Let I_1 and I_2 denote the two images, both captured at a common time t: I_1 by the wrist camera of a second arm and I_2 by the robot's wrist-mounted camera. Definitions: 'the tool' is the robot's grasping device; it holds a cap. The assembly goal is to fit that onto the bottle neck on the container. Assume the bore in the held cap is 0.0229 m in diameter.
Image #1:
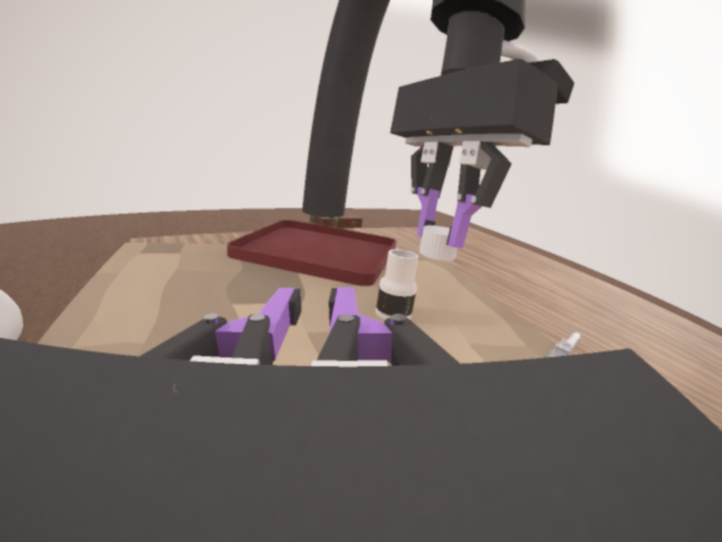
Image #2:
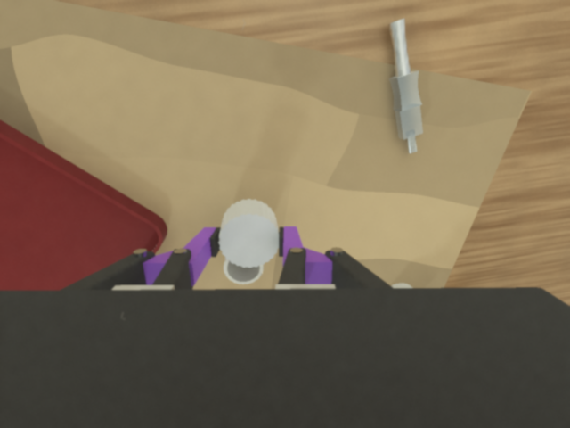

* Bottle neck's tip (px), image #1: [403, 253]
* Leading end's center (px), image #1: [437, 254]
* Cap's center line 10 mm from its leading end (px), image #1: [439, 242]
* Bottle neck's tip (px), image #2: [243, 268]
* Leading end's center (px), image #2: [249, 224]
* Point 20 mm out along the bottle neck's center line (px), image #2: [242, 291]
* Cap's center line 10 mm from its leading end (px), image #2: [249, 232]
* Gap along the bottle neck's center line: 0.5 mm
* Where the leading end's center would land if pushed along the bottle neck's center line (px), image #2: [249, 223]
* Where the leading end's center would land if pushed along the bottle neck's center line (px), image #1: [437, 255]
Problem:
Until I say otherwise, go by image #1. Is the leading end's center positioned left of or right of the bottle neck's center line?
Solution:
Right
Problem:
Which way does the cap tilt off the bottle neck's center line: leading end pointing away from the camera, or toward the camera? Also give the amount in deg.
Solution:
1 degree away
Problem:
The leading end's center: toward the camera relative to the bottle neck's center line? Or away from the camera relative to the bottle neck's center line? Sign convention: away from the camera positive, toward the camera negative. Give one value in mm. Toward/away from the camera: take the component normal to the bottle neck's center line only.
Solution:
12.9
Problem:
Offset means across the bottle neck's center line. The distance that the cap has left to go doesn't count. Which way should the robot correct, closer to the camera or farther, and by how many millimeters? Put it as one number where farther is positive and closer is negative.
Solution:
-12.9 mm
